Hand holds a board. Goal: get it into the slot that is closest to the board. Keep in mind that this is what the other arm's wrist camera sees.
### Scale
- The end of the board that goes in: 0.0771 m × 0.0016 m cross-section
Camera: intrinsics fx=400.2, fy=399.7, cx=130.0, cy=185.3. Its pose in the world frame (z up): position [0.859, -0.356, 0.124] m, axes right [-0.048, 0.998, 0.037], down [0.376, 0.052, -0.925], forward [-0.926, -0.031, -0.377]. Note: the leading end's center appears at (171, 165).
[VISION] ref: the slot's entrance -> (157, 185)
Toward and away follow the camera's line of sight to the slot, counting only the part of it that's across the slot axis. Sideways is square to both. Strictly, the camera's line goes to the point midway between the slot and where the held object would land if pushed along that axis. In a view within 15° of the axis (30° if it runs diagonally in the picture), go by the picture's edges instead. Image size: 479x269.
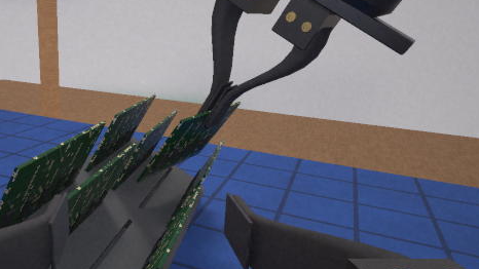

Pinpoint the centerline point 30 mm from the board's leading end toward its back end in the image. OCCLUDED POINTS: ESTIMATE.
(199, 130)

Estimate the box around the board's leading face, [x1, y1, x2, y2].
[137, 152, 198, 182]

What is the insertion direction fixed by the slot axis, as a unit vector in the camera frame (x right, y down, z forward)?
[-0.47, 0.75, 0.47]

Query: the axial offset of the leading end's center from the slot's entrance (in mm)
20.0 mm

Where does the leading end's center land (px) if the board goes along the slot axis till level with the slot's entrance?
(155, 189)

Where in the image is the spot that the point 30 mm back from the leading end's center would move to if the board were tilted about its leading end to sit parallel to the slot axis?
(197, 126)

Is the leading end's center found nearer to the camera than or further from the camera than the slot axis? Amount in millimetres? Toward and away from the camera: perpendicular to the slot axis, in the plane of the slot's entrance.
nearer, 6.9 mm

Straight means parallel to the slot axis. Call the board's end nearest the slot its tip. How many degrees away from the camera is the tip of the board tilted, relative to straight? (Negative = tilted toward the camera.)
8°

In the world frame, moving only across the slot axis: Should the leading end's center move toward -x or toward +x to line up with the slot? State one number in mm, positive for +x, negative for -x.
-6.7

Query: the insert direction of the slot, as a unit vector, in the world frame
[-0.13, -0.44, -0.89]

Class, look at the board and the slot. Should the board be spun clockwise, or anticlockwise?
anticlockwise

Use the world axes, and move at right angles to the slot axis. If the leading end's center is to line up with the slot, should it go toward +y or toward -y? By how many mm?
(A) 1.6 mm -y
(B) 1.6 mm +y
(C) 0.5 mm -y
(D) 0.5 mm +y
B

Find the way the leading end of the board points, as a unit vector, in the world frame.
[-0.28, -0.46, -0.84]

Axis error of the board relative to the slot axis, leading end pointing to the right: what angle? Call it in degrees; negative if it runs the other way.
-4

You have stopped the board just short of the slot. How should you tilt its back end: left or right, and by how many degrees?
Left, 4°
